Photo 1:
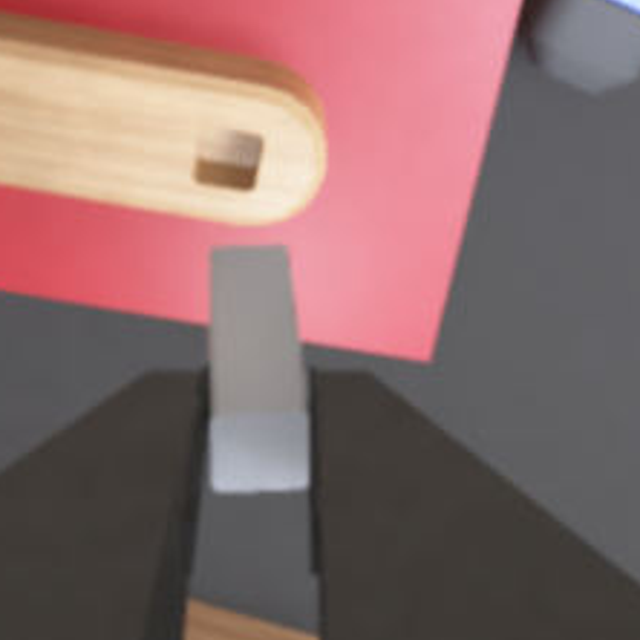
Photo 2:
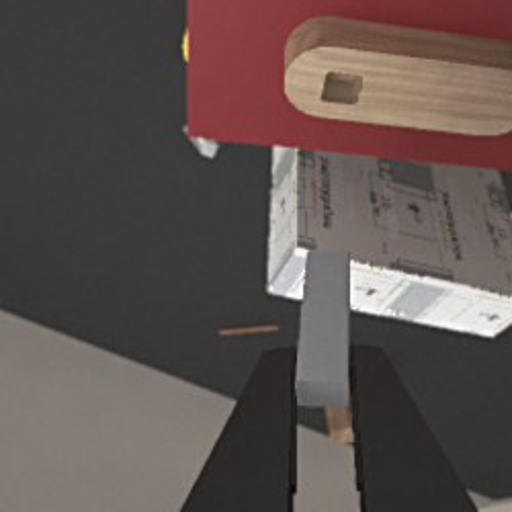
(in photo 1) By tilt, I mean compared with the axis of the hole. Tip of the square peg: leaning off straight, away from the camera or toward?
Toward
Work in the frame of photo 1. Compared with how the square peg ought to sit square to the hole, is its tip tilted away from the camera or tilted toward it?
Toward it
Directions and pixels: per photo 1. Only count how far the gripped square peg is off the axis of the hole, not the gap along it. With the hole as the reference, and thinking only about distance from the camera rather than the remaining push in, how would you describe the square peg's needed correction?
Further from the camera
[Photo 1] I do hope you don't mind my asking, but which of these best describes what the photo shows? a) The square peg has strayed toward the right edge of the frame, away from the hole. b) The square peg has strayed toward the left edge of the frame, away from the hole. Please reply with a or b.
a
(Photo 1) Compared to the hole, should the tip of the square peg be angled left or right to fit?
Right.
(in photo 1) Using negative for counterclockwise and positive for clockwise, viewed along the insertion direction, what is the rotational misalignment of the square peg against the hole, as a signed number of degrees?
-11°
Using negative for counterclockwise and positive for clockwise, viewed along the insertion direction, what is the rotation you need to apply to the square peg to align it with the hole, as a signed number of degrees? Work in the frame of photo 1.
+11°
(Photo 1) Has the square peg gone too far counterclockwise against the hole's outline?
Yes
